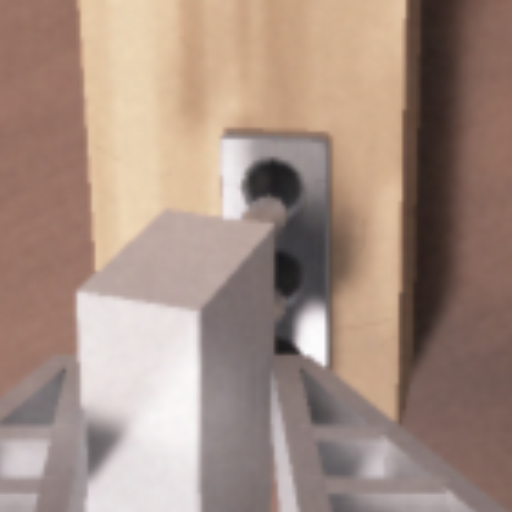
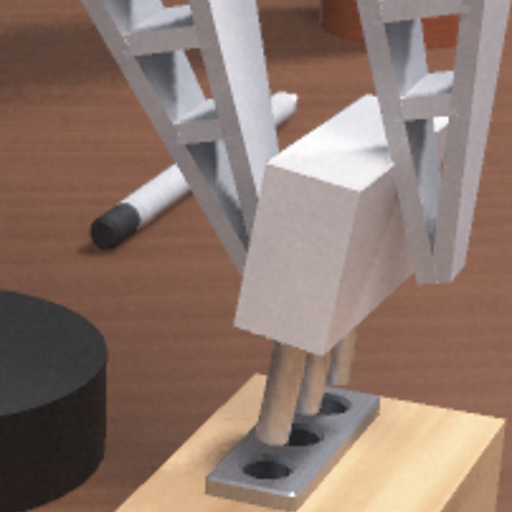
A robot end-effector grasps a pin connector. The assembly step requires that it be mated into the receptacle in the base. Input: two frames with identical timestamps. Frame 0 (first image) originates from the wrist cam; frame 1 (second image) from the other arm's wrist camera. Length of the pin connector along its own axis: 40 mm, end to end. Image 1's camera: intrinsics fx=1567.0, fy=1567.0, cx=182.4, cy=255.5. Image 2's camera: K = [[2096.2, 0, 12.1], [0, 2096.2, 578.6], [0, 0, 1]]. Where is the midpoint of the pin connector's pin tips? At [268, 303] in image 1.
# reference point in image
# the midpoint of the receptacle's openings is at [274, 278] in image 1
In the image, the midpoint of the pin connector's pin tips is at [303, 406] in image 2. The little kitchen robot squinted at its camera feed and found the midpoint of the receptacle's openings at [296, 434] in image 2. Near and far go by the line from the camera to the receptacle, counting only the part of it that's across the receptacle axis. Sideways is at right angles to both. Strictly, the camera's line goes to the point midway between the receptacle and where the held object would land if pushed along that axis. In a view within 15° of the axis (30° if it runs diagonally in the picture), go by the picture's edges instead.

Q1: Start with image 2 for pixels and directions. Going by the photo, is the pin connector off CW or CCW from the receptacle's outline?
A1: It's off 2° CW.
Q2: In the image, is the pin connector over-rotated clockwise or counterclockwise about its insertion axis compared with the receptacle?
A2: clockwise
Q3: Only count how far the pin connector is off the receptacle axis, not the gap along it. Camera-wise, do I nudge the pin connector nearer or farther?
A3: nearer
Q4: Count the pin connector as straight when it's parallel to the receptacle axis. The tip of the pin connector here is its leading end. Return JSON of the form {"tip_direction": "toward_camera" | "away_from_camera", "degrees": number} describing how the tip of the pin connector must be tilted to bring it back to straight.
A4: {"tip_direction": "toward_camera", "degrees": 2}
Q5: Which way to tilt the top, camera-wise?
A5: Away from the camera.
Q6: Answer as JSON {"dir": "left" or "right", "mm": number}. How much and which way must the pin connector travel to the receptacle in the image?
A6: {"dir": "left", "mm": 0.7}
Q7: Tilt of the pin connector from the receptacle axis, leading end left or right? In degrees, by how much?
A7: left, 8 degrees
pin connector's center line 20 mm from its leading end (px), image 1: [210, 375]
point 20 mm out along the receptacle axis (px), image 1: [242, 348]
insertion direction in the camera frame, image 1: [0.23, -0.39, 0.89]
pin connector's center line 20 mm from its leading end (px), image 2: [332, 279]
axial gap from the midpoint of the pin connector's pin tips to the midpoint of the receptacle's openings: 3.6 mm
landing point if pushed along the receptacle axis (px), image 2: [302, 429]
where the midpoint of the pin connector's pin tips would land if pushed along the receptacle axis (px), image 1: [273, 292]
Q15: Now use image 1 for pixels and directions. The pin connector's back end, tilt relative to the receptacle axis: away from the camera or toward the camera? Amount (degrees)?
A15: away, 4 degrees
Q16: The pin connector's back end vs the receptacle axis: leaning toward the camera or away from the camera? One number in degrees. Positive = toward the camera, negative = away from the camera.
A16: -4
